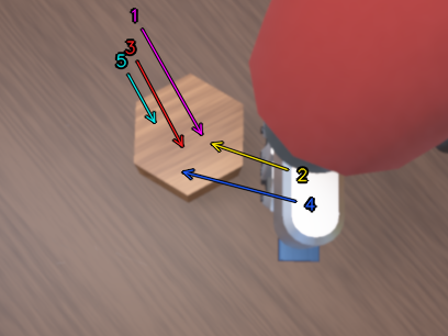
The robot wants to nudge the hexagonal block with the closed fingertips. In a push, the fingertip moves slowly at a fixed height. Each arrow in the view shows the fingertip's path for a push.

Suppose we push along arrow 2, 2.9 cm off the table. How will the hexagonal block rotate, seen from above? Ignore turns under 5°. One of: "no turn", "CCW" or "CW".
no turn
